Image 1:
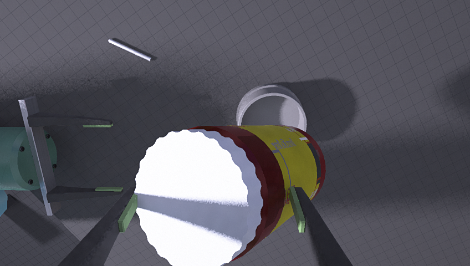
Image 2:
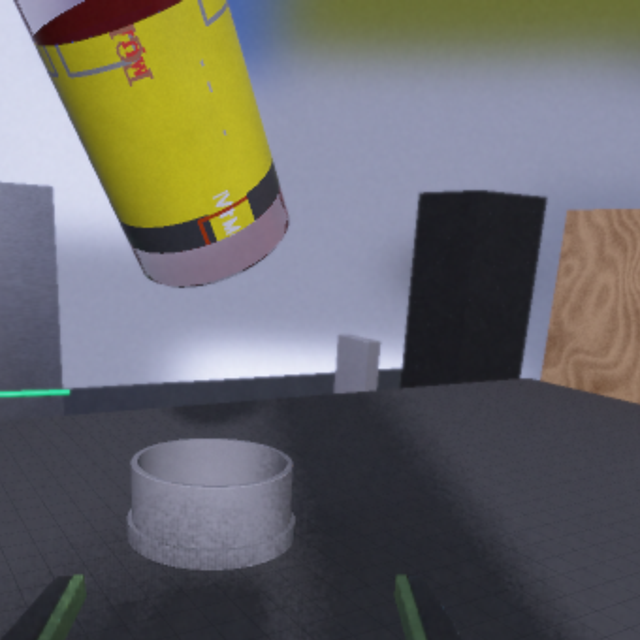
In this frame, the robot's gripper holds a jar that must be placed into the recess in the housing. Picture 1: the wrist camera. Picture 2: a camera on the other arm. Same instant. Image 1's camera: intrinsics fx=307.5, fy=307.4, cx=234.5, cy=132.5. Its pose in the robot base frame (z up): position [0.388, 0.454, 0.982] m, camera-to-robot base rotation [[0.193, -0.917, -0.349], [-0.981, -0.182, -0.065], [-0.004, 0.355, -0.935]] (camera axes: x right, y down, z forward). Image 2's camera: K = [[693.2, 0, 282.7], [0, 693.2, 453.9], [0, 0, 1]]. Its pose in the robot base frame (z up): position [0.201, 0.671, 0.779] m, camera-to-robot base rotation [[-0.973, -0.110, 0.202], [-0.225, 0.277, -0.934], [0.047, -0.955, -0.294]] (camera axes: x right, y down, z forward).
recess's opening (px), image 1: [272, 126]
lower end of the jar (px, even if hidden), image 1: [284, 166]
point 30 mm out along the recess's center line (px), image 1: [276, 137]
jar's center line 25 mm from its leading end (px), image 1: [271, 170]
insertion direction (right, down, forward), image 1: [0.00, -0.36, 0.93]
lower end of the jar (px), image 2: [215, 243]
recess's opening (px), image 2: [213, 460]
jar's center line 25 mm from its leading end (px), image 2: [193, 184]
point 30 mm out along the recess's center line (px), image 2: [214, 392]
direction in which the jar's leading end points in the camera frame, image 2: [0.27, 0.67, 0.70]
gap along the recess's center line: 90.2 mm
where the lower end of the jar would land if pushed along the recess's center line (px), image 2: [211, 460]
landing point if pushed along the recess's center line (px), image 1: [271, 126]
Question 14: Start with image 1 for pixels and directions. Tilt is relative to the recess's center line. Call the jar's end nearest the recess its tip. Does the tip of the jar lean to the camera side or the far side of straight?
It leans to the far side, by 27.4°.
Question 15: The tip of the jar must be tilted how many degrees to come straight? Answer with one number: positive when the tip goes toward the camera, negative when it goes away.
+27.4°
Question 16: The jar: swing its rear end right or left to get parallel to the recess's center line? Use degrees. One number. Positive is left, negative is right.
-21.0
